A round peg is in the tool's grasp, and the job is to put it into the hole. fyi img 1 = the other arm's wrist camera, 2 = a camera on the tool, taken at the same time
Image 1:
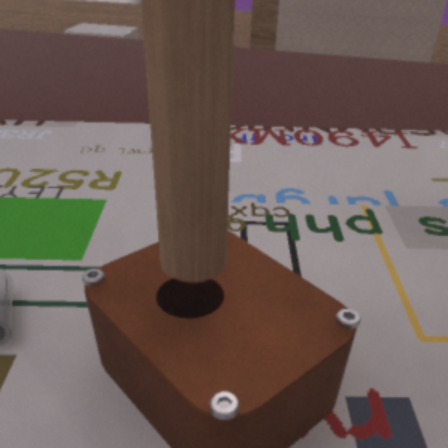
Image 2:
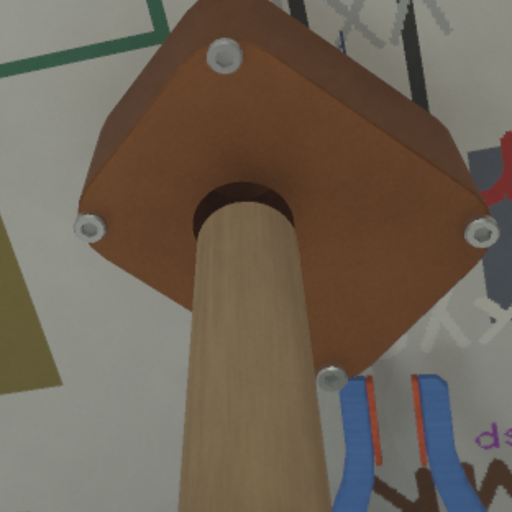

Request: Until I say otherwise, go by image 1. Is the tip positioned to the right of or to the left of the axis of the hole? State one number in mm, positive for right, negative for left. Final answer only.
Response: 1
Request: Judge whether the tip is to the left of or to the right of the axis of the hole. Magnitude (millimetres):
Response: 1 mm right
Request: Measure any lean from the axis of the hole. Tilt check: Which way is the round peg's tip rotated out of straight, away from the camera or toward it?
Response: The tip is rotated 2° toward the camera.
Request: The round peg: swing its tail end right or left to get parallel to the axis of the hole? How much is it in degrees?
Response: 1 degree left
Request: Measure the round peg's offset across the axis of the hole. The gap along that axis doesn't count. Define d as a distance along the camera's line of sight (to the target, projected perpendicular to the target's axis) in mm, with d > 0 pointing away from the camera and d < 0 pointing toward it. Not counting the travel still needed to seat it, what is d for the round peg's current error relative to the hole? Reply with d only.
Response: 2
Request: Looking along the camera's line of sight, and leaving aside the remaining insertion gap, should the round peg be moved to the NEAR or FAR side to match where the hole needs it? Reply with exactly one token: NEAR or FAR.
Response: NEAR
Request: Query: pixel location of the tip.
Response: (193, 267)
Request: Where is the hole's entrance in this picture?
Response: (190, 295)
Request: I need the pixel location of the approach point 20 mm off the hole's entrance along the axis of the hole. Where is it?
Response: (188, 238)
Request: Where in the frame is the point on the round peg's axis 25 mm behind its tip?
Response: (192, 187)
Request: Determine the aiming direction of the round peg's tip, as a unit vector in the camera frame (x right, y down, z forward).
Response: [-0.03, 0.78, 0.62]
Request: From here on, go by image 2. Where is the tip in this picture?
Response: (247, 240)
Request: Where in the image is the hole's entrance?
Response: (243, 225)
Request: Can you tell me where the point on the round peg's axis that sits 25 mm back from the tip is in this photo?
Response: (249, 320)
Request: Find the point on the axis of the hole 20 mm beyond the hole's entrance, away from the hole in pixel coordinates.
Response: (244, 286)
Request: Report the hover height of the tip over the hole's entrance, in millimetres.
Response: 9
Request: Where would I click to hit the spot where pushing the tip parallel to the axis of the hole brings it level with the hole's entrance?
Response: (246, 216)
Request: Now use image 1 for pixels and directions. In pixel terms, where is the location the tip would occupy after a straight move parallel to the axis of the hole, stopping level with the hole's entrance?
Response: (194, 290)
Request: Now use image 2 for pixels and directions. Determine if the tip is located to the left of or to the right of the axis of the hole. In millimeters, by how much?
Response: 1 mm right
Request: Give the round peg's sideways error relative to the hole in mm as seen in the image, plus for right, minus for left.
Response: +1 mm
